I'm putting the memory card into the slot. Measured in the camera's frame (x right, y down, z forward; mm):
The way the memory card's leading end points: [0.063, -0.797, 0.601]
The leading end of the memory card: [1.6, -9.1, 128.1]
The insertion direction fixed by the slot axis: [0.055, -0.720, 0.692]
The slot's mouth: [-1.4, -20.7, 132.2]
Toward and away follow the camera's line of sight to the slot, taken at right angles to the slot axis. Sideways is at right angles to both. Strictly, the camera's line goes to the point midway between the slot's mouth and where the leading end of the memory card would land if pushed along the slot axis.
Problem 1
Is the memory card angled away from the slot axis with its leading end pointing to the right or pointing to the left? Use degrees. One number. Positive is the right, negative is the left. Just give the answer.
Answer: 0

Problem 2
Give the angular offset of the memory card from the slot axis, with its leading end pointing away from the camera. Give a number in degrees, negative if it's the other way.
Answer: -7

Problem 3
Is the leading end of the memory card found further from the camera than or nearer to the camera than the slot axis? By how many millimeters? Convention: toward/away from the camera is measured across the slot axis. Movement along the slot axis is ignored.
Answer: 4.8 mm further

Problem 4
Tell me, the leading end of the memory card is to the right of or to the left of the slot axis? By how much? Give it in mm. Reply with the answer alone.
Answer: 4.0 mm right
